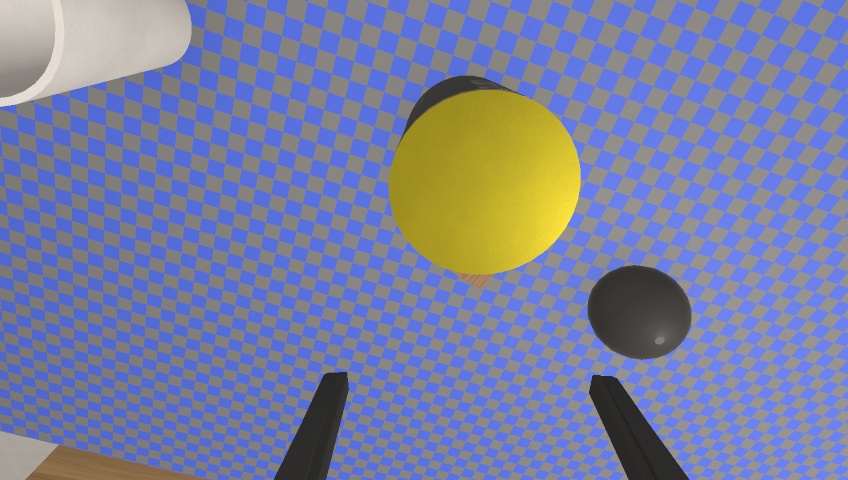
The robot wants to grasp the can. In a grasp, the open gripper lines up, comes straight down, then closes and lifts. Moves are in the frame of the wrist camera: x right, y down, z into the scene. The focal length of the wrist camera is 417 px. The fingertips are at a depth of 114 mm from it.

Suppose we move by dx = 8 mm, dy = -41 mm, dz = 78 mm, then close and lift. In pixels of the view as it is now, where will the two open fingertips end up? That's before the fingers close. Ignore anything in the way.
(396, 233) and (540, 234)

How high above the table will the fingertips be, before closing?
89 mm

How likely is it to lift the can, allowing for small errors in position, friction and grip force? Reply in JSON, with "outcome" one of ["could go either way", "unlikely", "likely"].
{"outcome": "unlikely"}

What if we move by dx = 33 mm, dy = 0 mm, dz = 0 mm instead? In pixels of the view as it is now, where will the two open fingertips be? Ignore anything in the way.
(467, 380) and (711, 383)

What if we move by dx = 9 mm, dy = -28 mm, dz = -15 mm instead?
(375, 285) and (653, 287)

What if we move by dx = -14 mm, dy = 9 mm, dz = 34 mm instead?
(327, 374) and (513, 376)
